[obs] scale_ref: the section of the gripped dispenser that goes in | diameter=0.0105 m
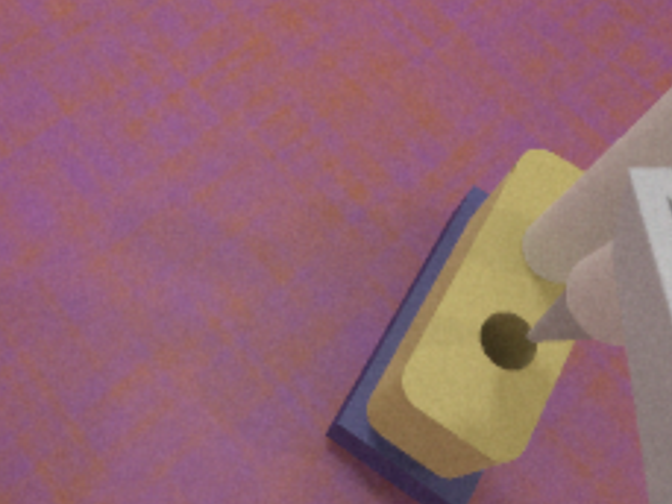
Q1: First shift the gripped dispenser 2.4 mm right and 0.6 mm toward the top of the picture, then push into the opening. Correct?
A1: No. That move goes the wrong way. Swing the gripped dispenser's back end 3° right and 4° toward the top of the picture, pivoting on its leading end. Shift the gripped dispenser 2.4 mm left and 0.6 mm toward the top of the picture. Then push it straight in.
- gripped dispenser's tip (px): (532,336)
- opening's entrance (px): (508,340)
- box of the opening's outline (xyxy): [479, 311, 536, 370]
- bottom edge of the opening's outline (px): (512,370)
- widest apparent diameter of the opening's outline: 63 px
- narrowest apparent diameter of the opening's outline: 53 px
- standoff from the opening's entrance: 6.6 mm
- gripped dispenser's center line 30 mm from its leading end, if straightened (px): (598,294)
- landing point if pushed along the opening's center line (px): (521,344)
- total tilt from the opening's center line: 5°
